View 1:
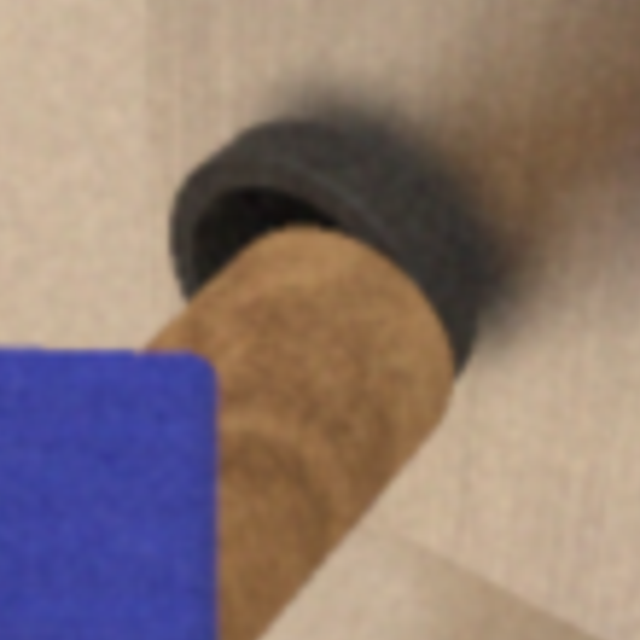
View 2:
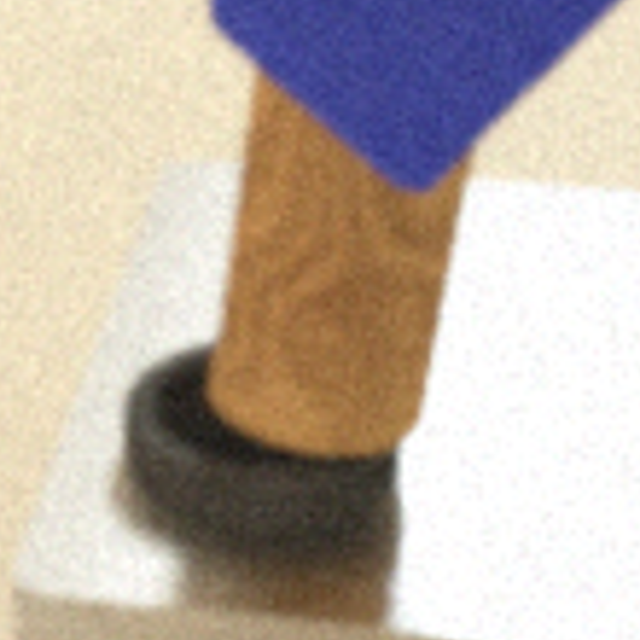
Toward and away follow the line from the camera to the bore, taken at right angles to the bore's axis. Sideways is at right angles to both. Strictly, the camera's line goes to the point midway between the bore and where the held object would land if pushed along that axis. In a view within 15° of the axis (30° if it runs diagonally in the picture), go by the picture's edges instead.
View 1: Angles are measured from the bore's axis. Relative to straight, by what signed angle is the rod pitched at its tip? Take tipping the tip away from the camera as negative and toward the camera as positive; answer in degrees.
-7°
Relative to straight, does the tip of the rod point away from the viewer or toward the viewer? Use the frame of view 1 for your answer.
away
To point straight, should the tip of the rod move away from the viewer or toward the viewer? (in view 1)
toward
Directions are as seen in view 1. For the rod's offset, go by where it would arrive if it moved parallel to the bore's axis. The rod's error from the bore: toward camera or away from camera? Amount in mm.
Toward camera, 1.8 mm.
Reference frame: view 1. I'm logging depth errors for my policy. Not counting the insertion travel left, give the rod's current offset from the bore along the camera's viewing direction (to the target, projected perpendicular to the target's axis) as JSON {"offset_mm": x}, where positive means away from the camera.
{"offset_mm": -1.8}
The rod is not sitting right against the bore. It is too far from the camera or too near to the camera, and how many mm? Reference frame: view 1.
Too near to the camera, by 1.8 mm.
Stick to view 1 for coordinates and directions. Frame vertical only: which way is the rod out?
Toward the bottom
